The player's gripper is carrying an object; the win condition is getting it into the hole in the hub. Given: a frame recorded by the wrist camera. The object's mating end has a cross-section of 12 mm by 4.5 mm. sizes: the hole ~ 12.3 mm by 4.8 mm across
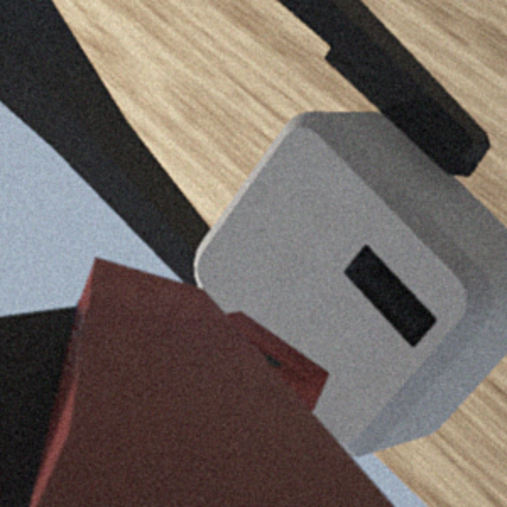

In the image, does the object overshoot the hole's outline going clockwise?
No.

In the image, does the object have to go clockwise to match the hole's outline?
Yes.

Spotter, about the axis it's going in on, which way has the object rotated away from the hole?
Counterclockwise

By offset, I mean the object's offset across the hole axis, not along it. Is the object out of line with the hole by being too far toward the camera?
Yes

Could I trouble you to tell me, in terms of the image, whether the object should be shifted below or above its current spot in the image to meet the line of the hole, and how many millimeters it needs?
Above, 4.5 mm
